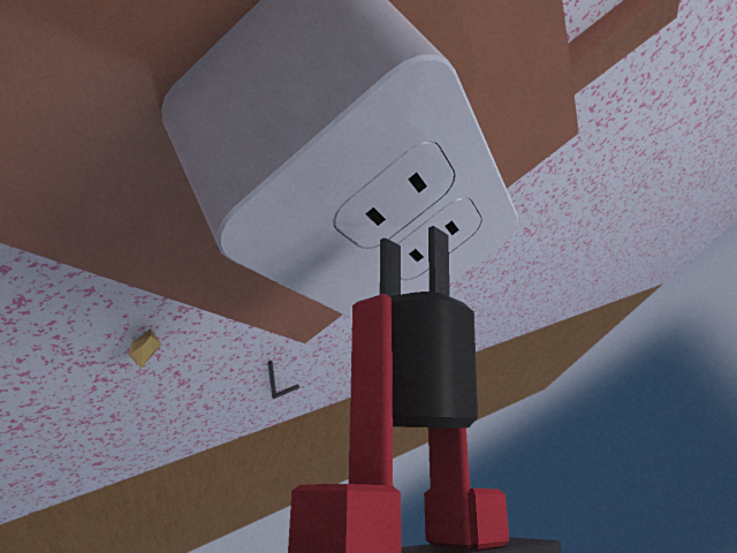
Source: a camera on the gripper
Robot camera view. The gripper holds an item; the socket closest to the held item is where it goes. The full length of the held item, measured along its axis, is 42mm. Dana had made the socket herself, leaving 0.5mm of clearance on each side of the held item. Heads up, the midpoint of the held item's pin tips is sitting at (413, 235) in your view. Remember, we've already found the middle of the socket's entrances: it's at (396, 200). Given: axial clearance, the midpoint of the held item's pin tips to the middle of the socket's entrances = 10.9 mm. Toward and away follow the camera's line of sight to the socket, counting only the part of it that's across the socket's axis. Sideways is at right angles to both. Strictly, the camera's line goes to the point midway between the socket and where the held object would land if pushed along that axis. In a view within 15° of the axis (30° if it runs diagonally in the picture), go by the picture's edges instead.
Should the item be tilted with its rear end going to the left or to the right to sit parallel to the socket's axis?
Right
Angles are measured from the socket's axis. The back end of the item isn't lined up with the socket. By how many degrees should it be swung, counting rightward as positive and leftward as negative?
+32.5°
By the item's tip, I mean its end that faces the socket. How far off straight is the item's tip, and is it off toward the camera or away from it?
4.8°, toward the camera
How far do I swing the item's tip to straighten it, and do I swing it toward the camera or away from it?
4.8°, away from the camera
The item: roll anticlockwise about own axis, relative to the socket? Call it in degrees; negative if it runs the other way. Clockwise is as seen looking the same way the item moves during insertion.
+12.0
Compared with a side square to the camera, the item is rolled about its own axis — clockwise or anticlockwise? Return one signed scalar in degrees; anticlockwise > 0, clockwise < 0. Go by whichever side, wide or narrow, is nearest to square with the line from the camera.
+31.8
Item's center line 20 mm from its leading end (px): (414, 322)
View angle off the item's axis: 69.0 degrees
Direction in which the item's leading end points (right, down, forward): [0.02, -0.97, 0.26]
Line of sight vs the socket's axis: 55.3 degrees
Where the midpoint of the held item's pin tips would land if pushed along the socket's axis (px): (390, 203)
